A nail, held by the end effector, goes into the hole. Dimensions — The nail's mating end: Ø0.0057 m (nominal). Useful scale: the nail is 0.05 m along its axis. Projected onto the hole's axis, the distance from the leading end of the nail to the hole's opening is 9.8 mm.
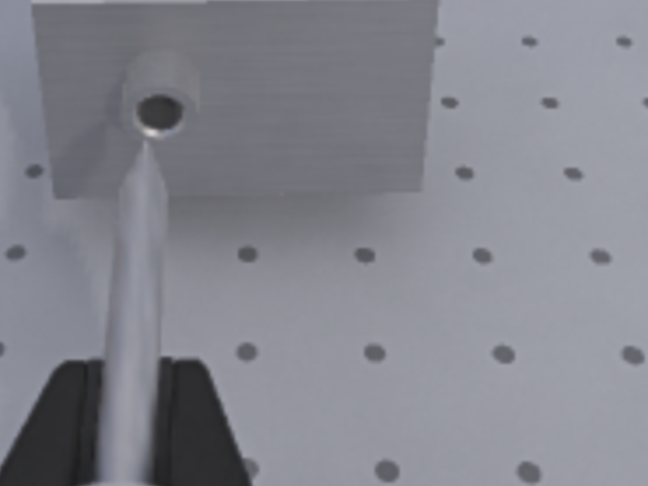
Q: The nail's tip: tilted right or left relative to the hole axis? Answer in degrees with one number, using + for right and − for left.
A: 0

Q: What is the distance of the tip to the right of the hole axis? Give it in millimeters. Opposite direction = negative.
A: -1.4

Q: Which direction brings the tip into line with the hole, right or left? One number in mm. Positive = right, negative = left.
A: 1.4

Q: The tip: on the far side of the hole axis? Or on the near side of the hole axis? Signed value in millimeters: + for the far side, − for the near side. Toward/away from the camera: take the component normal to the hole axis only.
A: -3.9

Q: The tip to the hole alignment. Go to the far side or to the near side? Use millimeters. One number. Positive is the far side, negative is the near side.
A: 3.9

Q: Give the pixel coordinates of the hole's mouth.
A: (159, 116)

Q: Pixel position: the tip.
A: (146, 144)

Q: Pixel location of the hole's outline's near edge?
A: (161, 98)

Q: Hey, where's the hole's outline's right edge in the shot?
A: (182, 117)

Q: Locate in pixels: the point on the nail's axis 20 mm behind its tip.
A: (138, 269)

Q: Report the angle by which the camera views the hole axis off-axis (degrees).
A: 41

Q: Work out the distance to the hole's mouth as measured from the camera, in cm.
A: 16.0 cm

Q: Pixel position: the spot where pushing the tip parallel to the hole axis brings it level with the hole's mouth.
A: (150, 92)

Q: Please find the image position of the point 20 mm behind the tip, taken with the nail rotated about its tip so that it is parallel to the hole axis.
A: (138, 269)
